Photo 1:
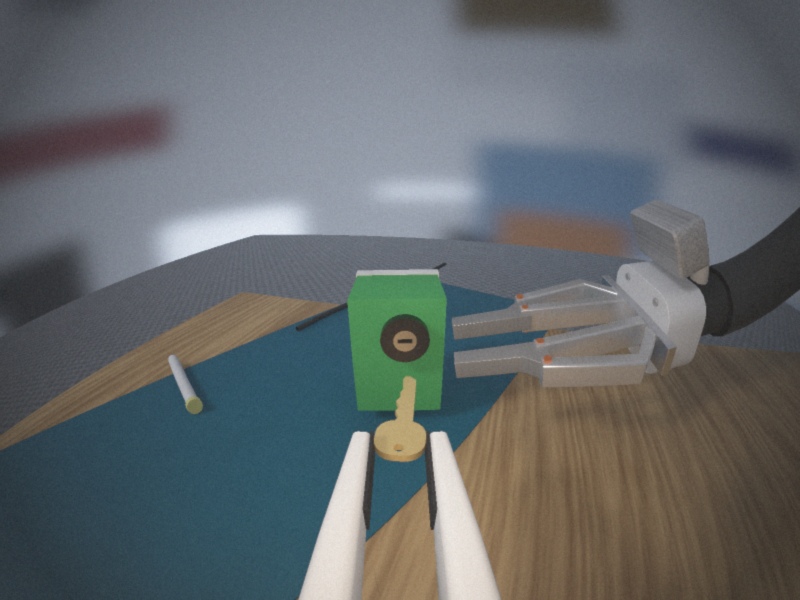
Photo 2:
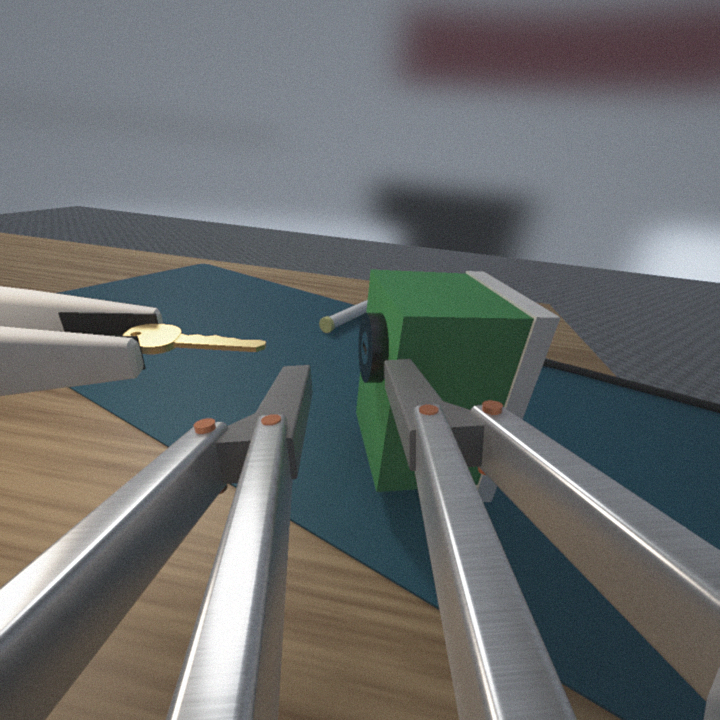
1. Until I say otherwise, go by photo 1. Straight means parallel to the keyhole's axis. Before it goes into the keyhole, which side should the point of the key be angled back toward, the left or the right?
It should be angled back toward the left.
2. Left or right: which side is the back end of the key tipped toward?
Left
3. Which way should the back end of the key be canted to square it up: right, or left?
It should be canted right.
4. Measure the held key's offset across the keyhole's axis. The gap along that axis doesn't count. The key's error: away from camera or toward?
Toward the camera.
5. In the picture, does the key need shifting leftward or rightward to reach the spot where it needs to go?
It needs shifting leftward.
